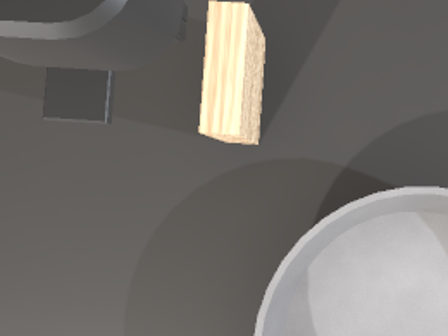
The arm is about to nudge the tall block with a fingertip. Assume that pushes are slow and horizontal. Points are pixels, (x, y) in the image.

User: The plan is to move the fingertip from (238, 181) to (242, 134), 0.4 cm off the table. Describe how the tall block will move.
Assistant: It slides along with almost no turn.
